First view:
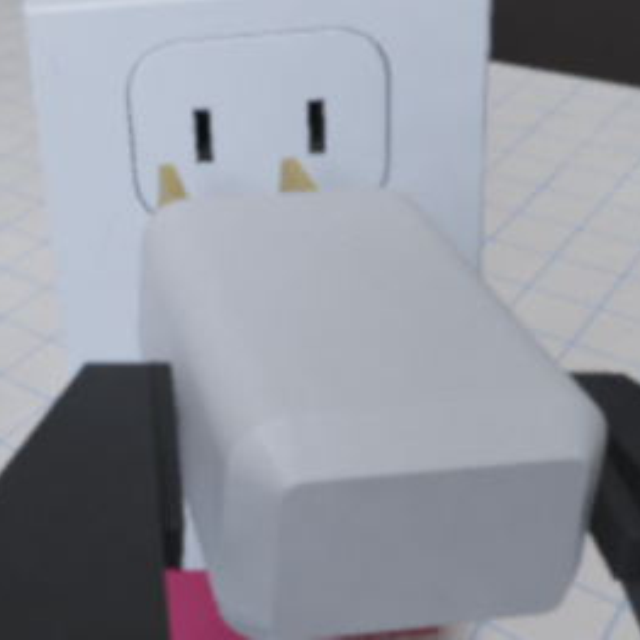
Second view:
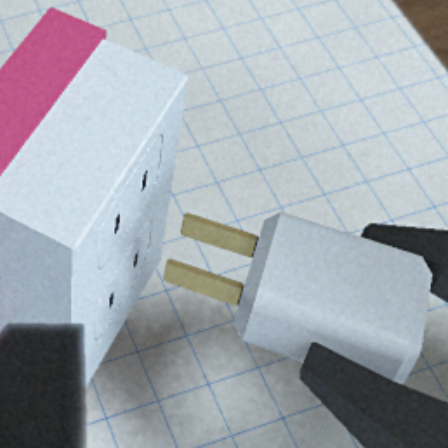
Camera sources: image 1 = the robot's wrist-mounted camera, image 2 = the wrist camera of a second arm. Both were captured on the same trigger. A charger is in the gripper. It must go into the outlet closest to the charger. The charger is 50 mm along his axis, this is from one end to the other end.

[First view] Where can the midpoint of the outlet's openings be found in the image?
[259, 131]
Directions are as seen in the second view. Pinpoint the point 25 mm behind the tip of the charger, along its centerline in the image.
[291, 285]
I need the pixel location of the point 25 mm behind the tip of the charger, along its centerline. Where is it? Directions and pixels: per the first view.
[301, 323]
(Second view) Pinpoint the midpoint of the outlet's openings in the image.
[131, 201]
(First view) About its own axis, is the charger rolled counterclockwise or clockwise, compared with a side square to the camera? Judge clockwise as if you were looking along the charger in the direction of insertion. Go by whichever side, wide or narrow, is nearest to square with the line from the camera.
clockwise
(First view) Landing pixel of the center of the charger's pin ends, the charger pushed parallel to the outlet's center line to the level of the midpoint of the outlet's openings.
[214, 134]
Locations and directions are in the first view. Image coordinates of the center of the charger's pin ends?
[224, 187]
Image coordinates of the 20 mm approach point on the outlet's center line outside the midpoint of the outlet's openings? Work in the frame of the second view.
[215, 242]
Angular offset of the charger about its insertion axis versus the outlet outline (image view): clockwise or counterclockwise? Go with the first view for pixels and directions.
clockwise
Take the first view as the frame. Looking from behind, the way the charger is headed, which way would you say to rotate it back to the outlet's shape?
Counterclockwise.
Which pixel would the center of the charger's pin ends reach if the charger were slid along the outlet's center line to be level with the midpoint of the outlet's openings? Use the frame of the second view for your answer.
[120, 219]
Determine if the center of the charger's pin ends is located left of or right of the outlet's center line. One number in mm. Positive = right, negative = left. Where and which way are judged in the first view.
-5
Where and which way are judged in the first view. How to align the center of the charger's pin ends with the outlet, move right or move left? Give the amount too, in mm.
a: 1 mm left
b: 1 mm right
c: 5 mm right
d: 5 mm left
c
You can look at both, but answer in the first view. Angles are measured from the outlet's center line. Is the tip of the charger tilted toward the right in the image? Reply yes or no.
no
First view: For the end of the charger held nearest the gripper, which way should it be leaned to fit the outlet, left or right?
left
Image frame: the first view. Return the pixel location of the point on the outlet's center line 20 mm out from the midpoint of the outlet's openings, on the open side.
[285, 218]
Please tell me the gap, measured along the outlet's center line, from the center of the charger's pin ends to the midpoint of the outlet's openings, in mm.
13
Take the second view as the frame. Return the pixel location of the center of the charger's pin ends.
[173, 245]
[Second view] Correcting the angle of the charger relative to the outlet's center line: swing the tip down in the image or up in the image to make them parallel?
up
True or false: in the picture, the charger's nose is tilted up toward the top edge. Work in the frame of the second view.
False
